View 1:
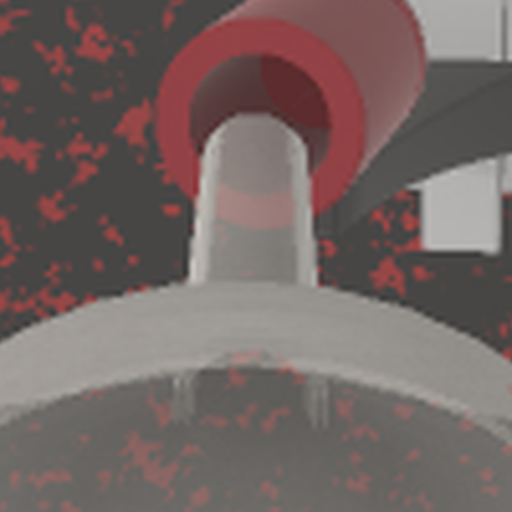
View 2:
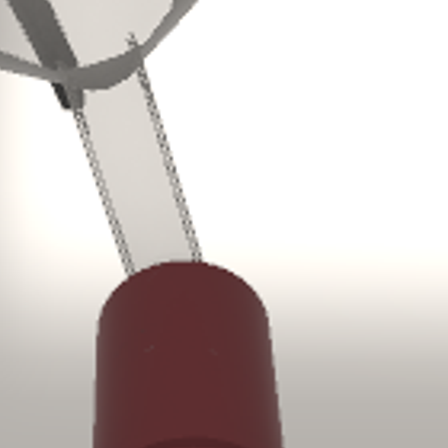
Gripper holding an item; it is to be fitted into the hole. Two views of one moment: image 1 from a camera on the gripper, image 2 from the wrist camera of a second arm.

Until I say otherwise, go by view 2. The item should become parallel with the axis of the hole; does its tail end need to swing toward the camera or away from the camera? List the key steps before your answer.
Tip at [169, 281]
50 mm back along its center line: [96, 52]
If it were straight, that would be at [164, 106]
The difference has a component of 61.4 px toward the camera
At about 5.99 px/mm, that's 61.4 / 5.99 = 10.3 mm
Its tail end leans asin(10.3 / 50) = 12° that way, so its tip points away from the camera
=> away

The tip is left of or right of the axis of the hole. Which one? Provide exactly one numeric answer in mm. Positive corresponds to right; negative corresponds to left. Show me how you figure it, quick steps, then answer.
Tip at [169, 281], hole at [183, 331]
Gap along the axis ≈ 9.2 mm
Pushed straight in, it lands at [170, 321]
Its miss has a component of 12.8 px left
Scale that way ≈ 8.05 px/mm
Offset = 12.8 / 8.05 = 1.6 mm
=> -1.6

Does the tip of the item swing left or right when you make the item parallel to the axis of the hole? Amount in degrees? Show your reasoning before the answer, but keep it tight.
Tip at [169, 281]
50 mm back along its center line: [96, 52]
If it were straight, that would be at [164, 106]
The difference has a component of 64.1 px left
At about 6.64 px/mm, that's 64.1 / 6.64 = 9.7 mm
Its tail end leans asin(9.7 / 50) = 11° that way, so its tip points right
=> left, 11°

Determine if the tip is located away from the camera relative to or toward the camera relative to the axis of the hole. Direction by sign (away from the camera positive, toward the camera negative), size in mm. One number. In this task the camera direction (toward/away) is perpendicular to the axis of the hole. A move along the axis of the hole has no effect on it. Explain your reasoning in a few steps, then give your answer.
View 2: tip at [169, 281], hole at [183, 331]
View 1: tip at [255, 161], hole at [259, 125]
Let g be the gap along the axis, d the offset away from view 2's camera, and s the offset to the right in view 2
s ≈ -1.6 mm
In view 2 it looks 6.5 mm out along the axis: 0.56 g - 0.83 d - 0.01 s = 6.5
In view 1 it looks 2.7 mm out along the axis: 0.29 g + 0.65 d - 0.7 s = 2.7
Solving: g = 9.1 mm, d = -1.6 mm
=> -1.6
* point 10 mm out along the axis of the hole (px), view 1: [237, 145]
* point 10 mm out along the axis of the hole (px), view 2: [181, 288]
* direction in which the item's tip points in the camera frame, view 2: [0.28, 0.69, -0.67]
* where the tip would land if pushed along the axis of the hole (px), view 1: [274, 142]
